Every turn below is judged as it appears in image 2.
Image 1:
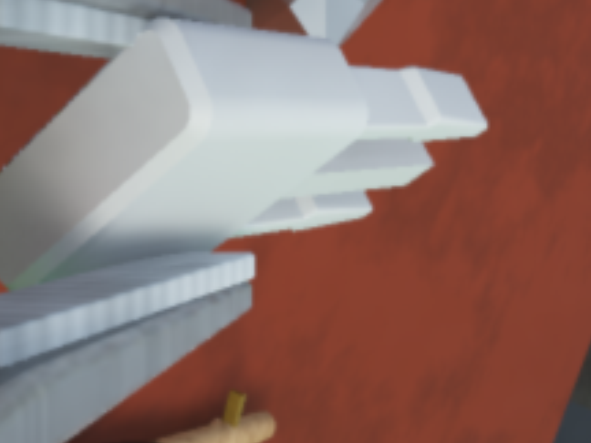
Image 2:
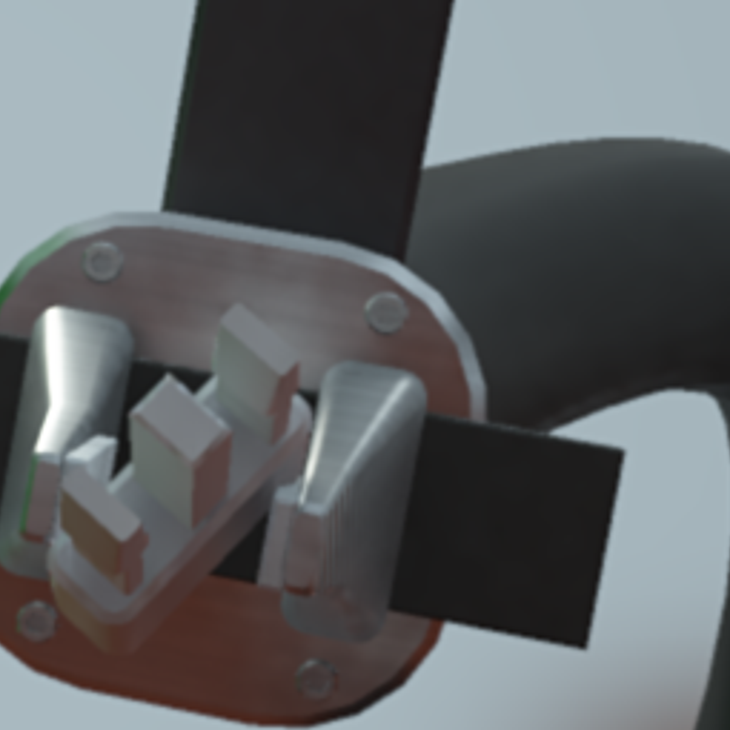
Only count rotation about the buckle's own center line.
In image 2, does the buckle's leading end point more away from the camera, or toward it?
toward

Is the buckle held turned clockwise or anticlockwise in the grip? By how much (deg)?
32° clockwise

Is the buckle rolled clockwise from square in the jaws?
yes
